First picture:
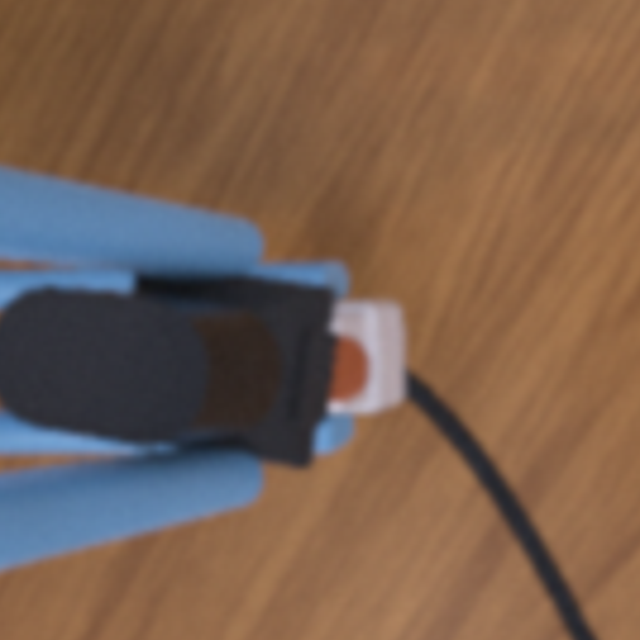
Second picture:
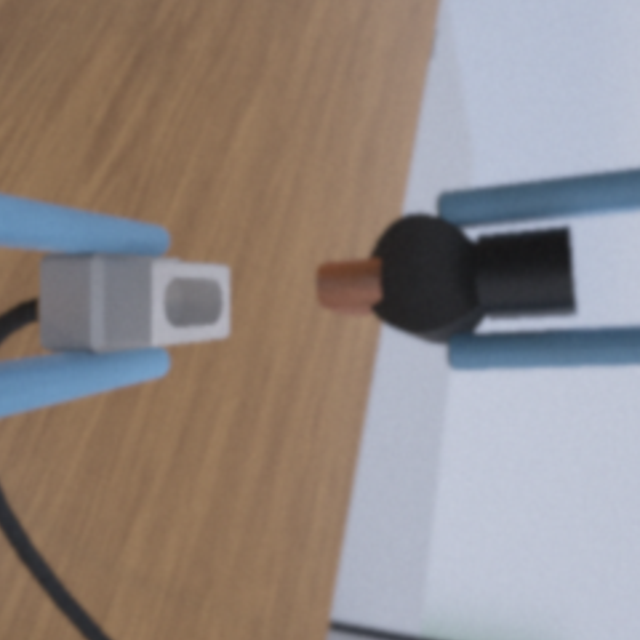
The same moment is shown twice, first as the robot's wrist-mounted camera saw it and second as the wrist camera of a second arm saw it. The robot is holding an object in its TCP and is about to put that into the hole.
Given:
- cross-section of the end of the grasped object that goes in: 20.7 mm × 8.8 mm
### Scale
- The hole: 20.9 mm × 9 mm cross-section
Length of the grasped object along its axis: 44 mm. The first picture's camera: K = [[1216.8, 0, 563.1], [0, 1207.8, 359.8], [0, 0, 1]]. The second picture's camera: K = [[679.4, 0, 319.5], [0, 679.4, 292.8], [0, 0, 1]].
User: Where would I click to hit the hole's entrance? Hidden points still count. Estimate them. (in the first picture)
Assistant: (257, 364)

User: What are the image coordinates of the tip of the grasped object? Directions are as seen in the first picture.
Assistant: (299, 360)

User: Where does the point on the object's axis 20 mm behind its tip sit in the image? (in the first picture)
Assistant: (222, 362)

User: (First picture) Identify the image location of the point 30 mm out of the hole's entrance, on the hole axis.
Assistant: (146, 384)

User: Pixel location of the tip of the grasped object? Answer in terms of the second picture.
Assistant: (333, 290)

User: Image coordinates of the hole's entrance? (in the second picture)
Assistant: (195, 302)

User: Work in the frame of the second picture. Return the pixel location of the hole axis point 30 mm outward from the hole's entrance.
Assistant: (351, 302)

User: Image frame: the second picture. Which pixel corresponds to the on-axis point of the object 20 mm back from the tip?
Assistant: (435, 283)

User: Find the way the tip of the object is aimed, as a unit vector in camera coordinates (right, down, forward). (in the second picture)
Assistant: [-0.93, 0.07, 0.36]

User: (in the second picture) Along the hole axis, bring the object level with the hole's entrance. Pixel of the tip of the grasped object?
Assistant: (237, 290)

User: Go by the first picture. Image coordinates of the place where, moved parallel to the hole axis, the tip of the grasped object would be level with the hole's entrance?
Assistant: (361, 349)

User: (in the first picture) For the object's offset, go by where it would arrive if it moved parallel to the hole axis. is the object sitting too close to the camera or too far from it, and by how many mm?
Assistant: too close to the camera, 16.6 mm

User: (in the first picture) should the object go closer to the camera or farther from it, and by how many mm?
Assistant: farther from the camera, 16.6 mm

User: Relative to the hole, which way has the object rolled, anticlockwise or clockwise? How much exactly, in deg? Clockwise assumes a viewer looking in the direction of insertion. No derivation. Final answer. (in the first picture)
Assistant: 8.9° clockwise

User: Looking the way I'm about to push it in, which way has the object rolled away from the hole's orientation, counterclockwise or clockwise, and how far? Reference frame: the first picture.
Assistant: Clockwise, 8.9°.

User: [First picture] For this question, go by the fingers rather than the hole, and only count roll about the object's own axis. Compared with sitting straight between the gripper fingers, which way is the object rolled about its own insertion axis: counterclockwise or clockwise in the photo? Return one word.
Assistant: clockwise

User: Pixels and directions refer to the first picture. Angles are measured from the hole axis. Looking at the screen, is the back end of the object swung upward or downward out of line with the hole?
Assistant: upward

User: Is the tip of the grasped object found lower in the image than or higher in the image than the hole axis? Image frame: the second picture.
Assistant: higher
